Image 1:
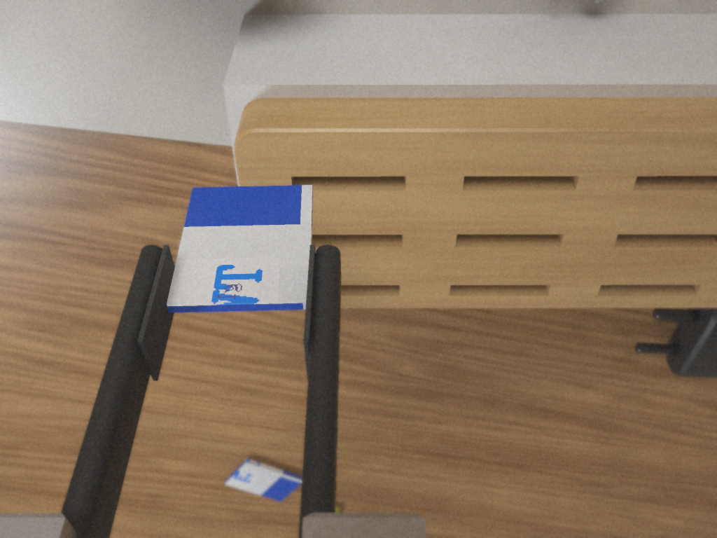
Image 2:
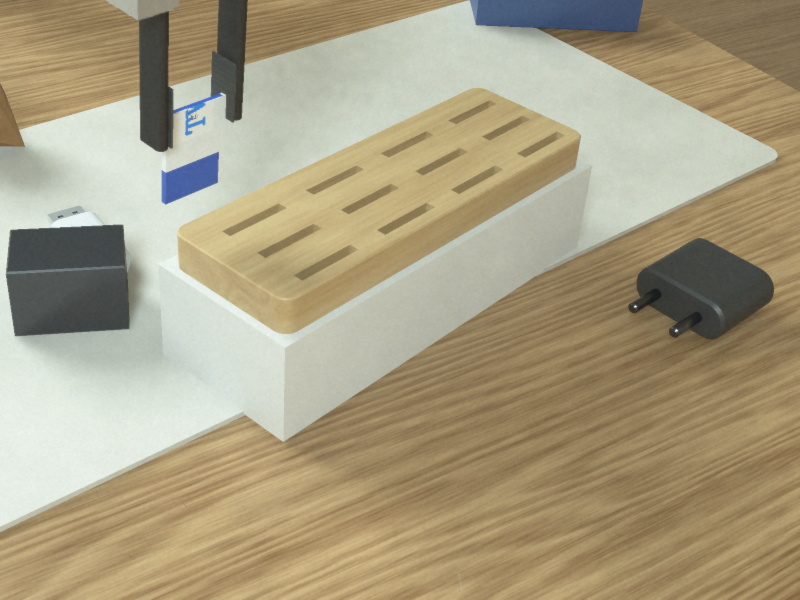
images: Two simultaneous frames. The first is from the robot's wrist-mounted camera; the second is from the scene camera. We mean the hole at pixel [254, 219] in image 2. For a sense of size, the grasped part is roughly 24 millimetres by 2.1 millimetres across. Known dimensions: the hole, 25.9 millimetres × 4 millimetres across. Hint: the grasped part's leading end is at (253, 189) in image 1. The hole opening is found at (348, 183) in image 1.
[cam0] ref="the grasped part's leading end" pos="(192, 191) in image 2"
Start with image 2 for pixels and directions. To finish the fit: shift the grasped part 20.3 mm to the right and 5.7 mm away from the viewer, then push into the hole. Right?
No. Swing the grasped part's tail end 3° to the left, pivoting on its leading end. Then make that move, and push it straight in.
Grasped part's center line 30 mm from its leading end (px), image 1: (239, 299)
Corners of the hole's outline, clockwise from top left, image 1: (291, 176), (406, 176), (405, 190), (292, 190)
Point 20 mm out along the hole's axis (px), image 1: (347, 240)
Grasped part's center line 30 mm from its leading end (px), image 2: (194, 109)
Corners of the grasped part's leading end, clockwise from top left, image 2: (161, 202), (218, 178), (222, 181), (165, 205)
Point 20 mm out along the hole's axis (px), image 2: (254, 168)
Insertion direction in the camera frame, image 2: [-0.07, 0.80, 0.59]
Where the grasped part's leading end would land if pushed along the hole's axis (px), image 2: (193, 229)
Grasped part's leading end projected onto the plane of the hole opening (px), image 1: (261, 149)

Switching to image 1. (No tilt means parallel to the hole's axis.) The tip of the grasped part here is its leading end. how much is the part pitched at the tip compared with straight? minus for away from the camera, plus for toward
+2°

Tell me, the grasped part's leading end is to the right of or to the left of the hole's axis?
Left

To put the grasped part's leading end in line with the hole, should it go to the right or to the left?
Right

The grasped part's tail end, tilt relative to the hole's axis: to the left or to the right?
Right

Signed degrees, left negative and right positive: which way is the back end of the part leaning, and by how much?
+2°
